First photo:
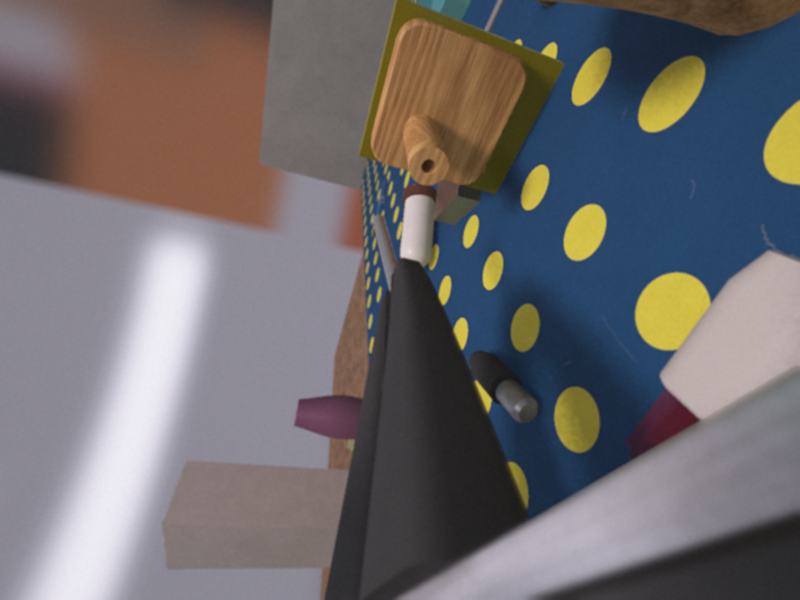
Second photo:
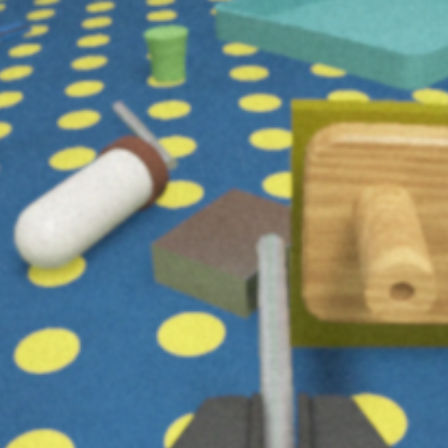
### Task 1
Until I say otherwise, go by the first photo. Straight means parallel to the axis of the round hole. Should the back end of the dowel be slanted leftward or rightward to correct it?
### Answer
It should be slanted leftward.

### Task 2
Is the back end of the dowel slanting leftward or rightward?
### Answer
It slants rightward.

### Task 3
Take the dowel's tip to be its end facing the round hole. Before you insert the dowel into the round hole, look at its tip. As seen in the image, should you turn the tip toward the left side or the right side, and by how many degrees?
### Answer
The right side, 7 degrees

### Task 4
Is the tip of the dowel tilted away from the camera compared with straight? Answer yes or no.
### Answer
no

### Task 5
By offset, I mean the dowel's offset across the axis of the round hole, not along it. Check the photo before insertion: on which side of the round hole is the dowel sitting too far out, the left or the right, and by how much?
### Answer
The left, 18.7 mm

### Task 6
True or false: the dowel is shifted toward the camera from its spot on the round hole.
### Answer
False

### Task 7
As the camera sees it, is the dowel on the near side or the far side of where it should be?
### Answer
the far side

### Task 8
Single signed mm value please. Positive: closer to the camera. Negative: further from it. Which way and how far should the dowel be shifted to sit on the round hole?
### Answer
16.6
